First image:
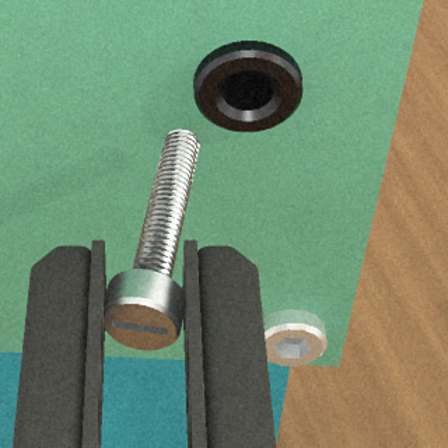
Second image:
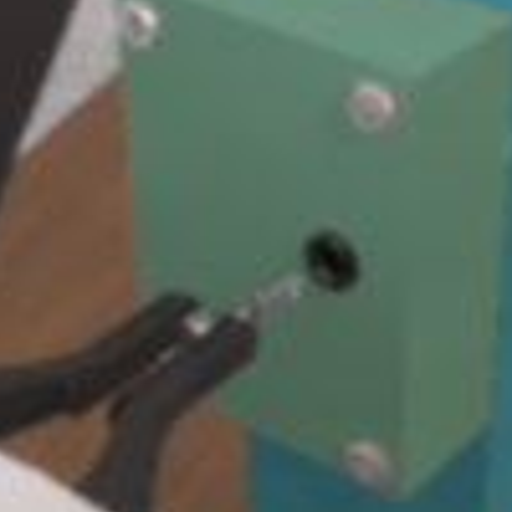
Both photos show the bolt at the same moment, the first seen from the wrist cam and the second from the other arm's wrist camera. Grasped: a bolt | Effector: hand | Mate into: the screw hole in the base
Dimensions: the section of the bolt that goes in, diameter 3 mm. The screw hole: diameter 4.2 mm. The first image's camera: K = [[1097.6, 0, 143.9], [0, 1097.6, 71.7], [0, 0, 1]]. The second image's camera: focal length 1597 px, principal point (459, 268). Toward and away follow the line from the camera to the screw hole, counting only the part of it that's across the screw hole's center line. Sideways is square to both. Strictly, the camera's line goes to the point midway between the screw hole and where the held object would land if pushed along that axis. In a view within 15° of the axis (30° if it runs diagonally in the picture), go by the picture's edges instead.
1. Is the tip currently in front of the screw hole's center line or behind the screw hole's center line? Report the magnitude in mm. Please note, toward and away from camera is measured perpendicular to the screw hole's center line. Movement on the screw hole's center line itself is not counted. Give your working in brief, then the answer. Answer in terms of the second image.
The second image: tip at (296, 283), screw hole at (327, 264)
The first image: tip at (182, 141), screw hole at (248, 95)
Let g be the gap along the axis, d the offset away from the second image's camera, and s the offset downward in the second image
s ≈ -0.3 mm
In the second image it looks 4.9 mm out along the axis: 0.75 g + 0.66 d = 4.9
In the first image it looks -5.6 mm across the axis (right is positive): -0.77 d + 0.64 s = -5.6
Solving: g = 0.4 mm, d = 7.0 mm
So: 7.0 mm behind
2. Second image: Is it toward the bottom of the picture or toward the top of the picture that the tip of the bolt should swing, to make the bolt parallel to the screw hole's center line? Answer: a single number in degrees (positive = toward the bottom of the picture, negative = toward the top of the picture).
-6
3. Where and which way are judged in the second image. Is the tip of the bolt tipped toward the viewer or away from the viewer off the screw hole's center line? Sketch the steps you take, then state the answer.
Tip at (296, 283)
10 mm back along its center line: (242, 312)
If it were straight, that would be at (250, 316)
The difference has a component of 4.8 px away from the viewer
At about 4.62 px/mm, that's 4.8 / 4.62 = 1.0 mm
Its back end leans asin(1.0 / 10) = 6° that way, so its tip points toward the viewer
So: toward
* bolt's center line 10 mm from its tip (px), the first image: (161, 231)
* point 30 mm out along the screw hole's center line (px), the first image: (268, 431)
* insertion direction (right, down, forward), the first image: [0.03, -0.64, 0.77]
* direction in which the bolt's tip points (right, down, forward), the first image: [0.18, -0.63, 0.76]
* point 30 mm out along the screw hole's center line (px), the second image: (176, 371)
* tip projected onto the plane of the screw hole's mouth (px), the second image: (298, 282)
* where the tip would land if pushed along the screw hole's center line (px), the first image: (182, 138)
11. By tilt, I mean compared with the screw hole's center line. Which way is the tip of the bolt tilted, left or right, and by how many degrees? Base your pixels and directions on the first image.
Right, 9 degrees
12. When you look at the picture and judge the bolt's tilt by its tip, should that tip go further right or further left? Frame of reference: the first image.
The tip should go further left.
